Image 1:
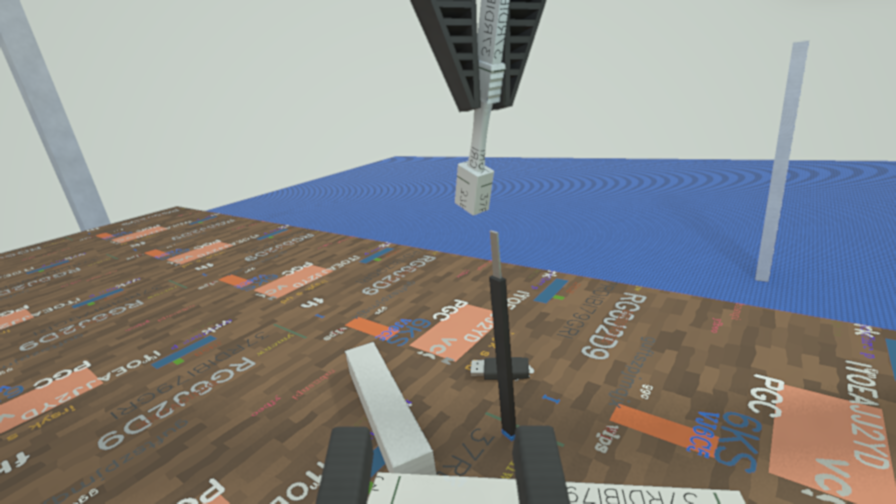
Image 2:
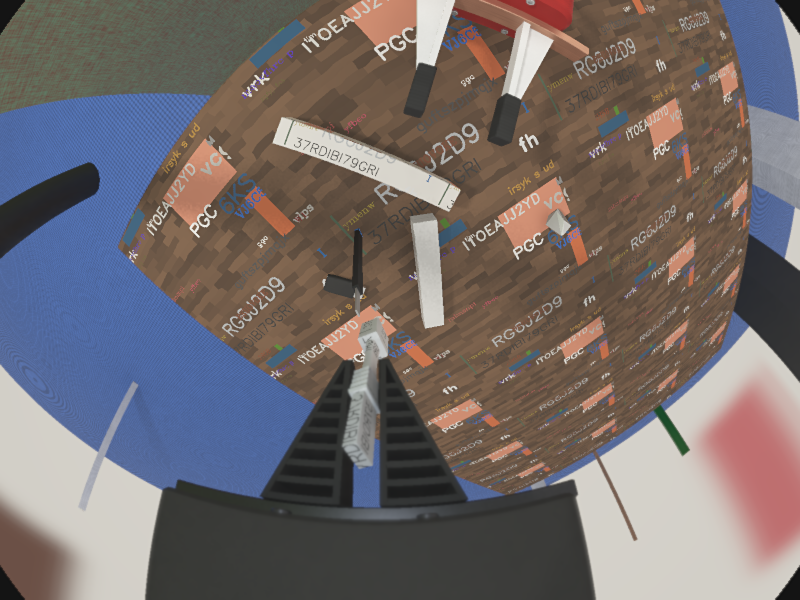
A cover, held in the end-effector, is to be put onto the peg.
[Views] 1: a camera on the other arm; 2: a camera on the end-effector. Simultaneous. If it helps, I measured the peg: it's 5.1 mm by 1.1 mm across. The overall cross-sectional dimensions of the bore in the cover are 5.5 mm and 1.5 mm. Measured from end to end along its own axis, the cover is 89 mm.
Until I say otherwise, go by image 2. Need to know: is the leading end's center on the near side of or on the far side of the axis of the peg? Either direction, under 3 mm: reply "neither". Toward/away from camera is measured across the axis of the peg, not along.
neither
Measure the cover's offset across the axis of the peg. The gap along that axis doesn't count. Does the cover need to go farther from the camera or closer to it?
Closer to the camera, by 2 mm.
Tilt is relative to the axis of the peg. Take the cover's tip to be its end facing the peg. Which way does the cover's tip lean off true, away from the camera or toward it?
Away
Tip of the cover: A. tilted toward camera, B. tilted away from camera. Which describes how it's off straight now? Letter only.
B
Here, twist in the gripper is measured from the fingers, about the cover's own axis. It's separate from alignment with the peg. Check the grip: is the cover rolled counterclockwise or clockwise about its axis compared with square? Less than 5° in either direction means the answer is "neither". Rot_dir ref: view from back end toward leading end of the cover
Counterclockwise
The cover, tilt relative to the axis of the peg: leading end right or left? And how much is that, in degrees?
Right, 5.8°
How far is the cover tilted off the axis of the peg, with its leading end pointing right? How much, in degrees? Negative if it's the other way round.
5.8
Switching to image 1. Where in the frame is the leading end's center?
[471, 206]
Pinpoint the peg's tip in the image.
[493, 231]
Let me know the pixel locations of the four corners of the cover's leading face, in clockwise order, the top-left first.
[454, 202], [470, 197], [489, 210], [473, 216]
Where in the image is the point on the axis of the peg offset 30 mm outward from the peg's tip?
[489, 169]
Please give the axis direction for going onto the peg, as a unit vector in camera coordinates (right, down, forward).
[0.11, 0.93, 0.36]
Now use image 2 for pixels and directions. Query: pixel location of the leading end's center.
[375, 331]
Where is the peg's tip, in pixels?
[357, 313]
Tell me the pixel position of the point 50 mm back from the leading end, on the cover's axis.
[367, 381]
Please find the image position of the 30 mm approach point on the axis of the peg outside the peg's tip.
[357, 350]
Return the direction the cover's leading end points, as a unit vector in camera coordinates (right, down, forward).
[-0.02, -0.28, 0.96]
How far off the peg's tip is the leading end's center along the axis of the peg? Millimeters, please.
14 mm
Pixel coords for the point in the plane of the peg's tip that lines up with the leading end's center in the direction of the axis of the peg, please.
[373, 315]
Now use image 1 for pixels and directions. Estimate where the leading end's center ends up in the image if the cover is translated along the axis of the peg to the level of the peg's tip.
[474, 234]
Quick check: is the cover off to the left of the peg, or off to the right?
It's off to the left.
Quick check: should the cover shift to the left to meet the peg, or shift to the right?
It should shift to the right.
